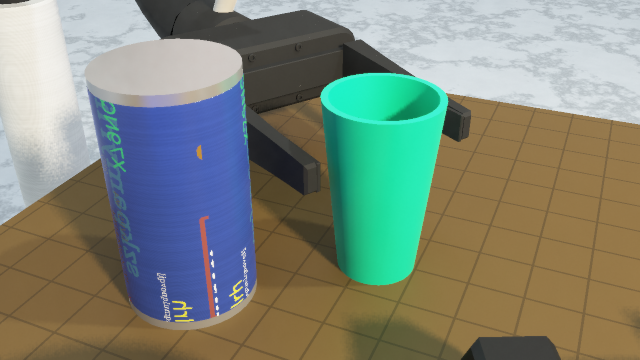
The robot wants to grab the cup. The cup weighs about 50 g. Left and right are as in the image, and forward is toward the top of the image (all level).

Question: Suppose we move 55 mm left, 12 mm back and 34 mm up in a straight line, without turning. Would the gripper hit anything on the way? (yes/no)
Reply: yes
